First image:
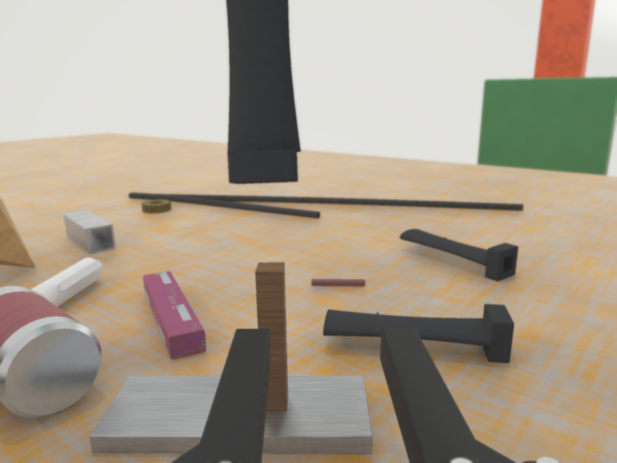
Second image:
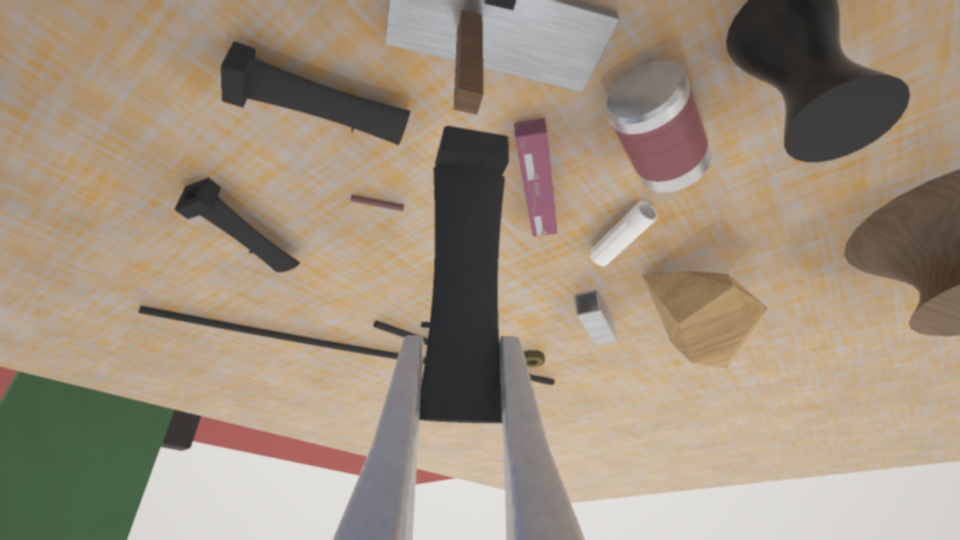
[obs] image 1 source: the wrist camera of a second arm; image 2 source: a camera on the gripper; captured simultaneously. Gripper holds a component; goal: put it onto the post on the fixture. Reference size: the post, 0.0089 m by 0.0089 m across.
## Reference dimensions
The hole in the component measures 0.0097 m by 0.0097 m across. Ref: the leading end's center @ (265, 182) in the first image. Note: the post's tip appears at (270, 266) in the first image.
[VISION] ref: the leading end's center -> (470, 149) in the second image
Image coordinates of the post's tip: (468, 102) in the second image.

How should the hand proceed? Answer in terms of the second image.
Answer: Swing the component's tail end 11.7° towards the camera, pivoting on its leading end. Shift the component 0.0009 m left and 0.0036 m away from the camera. Then push it straight on.
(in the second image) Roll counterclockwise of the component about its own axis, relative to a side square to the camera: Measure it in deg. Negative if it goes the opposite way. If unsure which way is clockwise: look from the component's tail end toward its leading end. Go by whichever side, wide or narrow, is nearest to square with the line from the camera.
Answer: -11.2
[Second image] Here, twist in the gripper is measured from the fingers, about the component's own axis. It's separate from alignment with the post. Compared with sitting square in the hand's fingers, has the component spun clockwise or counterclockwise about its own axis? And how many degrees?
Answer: 11.2° clockwise
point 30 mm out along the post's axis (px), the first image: (266, 177)
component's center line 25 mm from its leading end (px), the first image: (261, 99)
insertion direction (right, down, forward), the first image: [0.01, 0.96, 0.29]
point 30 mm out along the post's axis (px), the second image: (467, 160)
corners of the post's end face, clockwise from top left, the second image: (458, 88), (483, 94), (477, 114), (453, 109)
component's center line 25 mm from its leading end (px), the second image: (468, 219)
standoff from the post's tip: 0.0289 m
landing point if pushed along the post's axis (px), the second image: (471, 93)
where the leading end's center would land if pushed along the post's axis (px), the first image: (268, 270)
